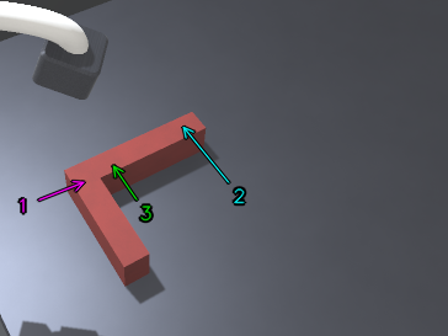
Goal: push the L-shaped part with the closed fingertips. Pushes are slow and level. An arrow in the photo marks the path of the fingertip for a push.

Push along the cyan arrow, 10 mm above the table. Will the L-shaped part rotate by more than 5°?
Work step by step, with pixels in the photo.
The push goes from [228, 182] to [183, 127].
In the photo, it goes mostly up.
The center of mass is at [128, 185].
The push's line passes right of the center of mass.
Pushing up, right of the center of mass, turns it counterclockwise.
Answer: Yes.
